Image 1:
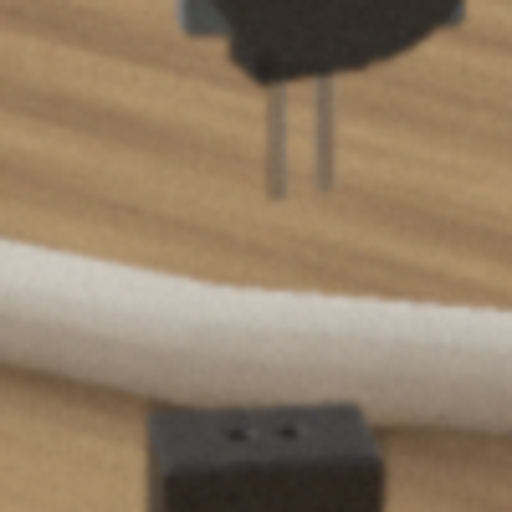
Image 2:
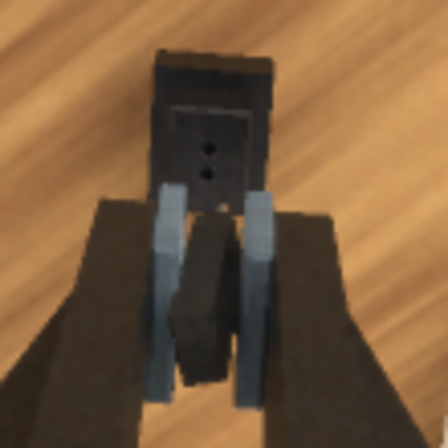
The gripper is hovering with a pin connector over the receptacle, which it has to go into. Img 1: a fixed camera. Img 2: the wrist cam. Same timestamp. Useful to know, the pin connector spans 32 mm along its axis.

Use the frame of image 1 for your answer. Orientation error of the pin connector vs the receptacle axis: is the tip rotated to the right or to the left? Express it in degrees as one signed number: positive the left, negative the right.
0

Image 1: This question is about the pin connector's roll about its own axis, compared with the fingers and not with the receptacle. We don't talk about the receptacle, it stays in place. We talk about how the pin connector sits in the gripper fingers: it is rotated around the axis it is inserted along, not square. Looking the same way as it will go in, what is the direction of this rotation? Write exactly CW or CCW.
CCW

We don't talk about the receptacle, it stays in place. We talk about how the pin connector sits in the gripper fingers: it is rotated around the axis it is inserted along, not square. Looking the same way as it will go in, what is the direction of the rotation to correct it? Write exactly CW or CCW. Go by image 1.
CW

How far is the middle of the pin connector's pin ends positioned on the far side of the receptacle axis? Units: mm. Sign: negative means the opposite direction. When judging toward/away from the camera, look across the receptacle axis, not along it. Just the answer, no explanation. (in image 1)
2.3

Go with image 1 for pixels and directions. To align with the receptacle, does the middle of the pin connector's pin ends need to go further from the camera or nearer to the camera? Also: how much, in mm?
2.3 mm nearer

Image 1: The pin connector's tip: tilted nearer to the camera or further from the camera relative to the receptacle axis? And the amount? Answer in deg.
3° further

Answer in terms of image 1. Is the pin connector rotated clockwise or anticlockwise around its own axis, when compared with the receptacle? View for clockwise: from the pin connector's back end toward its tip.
Anticlockwise

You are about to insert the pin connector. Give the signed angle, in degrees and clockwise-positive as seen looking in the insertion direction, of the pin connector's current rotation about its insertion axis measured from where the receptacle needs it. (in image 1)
-15°

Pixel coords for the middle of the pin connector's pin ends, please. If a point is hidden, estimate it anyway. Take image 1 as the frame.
[300, 193]

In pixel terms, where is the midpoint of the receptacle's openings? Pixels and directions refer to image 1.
[264, 432]

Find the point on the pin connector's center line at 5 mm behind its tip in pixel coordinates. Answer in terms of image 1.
[300, 98]

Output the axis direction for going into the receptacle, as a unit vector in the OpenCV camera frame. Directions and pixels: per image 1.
[-0.02, 0.97, 0.25]

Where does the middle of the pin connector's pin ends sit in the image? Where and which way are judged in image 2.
[225, 221]

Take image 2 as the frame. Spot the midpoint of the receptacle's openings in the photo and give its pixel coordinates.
[208, 163]

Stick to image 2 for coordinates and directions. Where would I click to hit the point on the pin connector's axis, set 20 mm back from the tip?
[209, 295]

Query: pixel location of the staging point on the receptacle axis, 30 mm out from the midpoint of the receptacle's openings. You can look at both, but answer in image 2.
[200, 268]

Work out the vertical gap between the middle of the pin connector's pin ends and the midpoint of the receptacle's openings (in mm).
11.6

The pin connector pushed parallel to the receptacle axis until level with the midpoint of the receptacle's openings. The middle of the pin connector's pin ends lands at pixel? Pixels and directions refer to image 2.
[227, 184]

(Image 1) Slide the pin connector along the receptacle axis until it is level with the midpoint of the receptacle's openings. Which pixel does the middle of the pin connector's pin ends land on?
[299, 416]

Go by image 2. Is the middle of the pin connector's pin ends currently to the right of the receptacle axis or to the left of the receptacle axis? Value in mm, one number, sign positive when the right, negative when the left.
2.0

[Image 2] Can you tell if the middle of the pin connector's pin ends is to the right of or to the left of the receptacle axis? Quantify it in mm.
2.0 mm right
